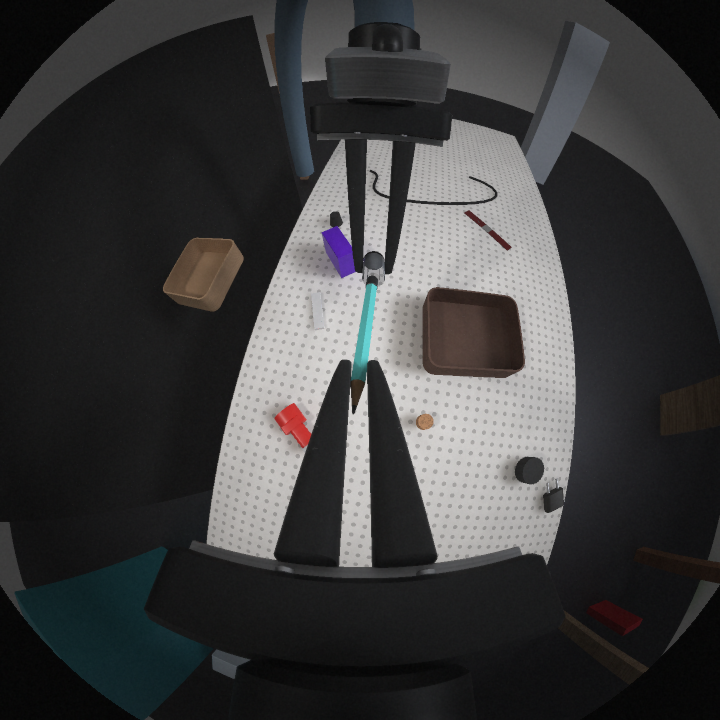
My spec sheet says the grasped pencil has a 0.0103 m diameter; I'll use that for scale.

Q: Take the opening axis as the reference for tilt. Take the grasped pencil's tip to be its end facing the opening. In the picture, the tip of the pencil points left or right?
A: right
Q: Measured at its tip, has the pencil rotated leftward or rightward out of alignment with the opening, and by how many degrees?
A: Rightward, 4°
